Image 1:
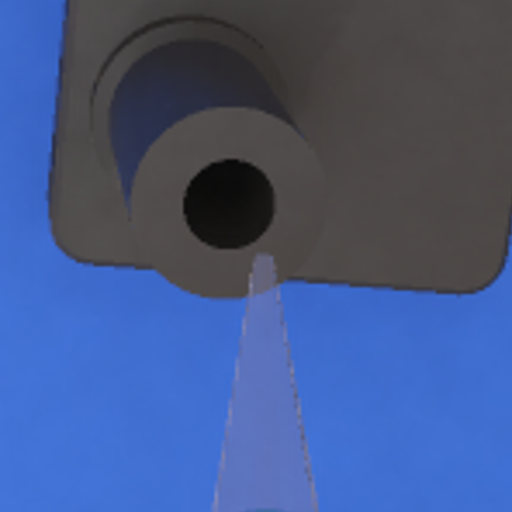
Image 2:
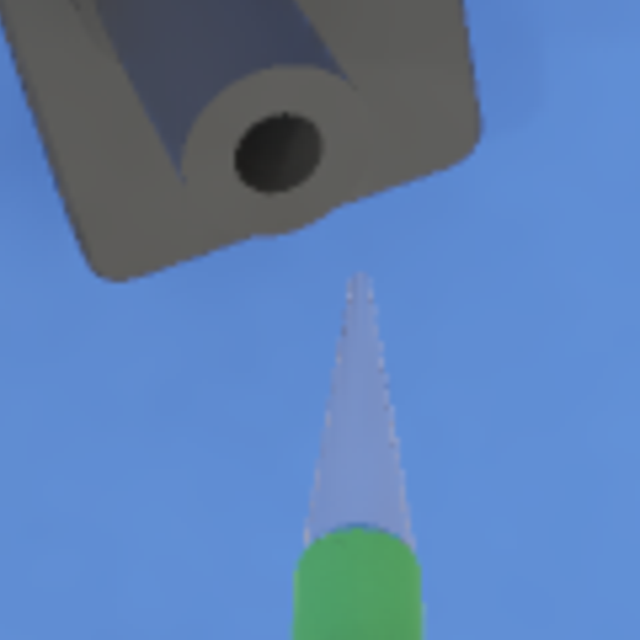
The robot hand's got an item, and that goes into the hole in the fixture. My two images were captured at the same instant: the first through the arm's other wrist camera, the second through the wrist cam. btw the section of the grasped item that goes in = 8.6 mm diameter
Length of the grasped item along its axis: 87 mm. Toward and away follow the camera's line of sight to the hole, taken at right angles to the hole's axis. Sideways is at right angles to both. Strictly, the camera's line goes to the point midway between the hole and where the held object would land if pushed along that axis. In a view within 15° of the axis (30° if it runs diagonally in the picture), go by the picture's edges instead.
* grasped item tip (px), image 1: (263, 261)
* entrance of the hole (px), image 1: (229, 204)
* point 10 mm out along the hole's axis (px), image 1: (242, 232)
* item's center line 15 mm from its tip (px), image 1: (264, 368)
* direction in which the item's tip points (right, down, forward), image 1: [-0.01, -0.60, 0.80]
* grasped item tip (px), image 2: (360, 280)
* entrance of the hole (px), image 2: (278, 153)
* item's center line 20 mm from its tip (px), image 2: (359, 424)
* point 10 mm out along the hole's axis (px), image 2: (311, 208)
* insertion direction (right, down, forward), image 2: [-0.35, -0.58, 0.73]
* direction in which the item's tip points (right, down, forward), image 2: [-0.01, -0.60, 0.80]
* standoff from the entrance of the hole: 21.8 mm
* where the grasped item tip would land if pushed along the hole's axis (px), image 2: (286, 154)
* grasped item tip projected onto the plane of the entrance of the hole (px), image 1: (234, 198)

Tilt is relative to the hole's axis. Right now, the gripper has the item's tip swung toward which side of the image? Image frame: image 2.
Right

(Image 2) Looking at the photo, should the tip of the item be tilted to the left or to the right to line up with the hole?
To the left.

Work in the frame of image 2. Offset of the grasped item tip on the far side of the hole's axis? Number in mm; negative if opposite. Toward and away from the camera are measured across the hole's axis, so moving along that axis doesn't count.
+0.5

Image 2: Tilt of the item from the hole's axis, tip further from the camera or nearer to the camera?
further

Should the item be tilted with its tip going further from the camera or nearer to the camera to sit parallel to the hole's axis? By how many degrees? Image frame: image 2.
10 degrees nearer

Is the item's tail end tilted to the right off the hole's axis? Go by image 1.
no

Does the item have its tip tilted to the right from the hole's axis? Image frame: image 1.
yes

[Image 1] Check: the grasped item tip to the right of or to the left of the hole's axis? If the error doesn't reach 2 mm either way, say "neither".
neither

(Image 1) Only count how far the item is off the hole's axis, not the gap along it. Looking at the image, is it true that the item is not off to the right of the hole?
No
